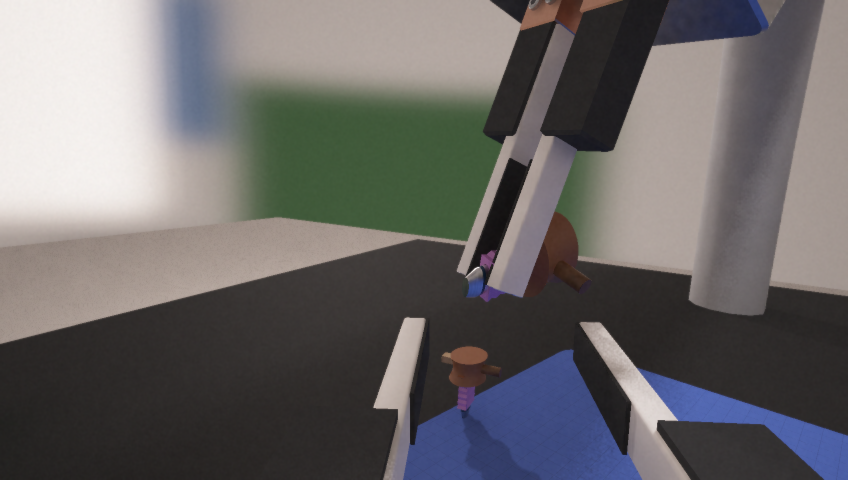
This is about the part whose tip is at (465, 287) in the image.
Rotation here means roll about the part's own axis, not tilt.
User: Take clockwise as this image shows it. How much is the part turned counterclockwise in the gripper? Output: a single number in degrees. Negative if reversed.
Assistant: -22
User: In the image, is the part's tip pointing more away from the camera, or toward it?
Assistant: Toward
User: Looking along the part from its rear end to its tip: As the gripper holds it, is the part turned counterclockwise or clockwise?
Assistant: Counterclockwise
